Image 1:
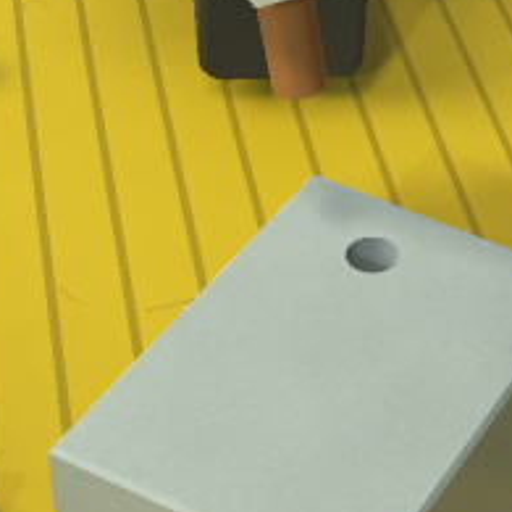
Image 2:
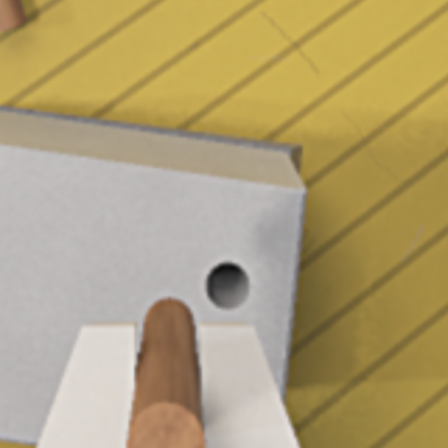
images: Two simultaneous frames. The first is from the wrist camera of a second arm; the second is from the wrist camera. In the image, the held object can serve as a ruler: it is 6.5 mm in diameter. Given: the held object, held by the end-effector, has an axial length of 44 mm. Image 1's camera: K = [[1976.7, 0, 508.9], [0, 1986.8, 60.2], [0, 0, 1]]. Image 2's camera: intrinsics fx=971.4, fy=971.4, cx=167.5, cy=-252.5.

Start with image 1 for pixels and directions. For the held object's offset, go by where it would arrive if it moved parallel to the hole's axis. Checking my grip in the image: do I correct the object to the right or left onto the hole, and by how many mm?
Right, 8.9 mm
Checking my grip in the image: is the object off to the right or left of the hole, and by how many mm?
Left, 8.9 mm
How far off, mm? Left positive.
8.9 mm
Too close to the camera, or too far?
Too close.
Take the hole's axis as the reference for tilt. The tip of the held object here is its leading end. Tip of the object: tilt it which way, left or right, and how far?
9° to the left
